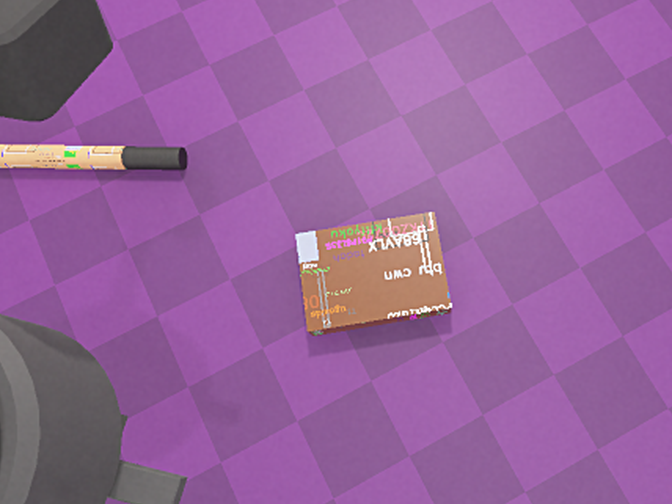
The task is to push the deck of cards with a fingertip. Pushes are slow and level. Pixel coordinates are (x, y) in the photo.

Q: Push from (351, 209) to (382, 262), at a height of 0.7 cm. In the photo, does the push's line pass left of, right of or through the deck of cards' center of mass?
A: Right of it

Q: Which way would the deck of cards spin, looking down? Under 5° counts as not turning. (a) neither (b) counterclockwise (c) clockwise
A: c
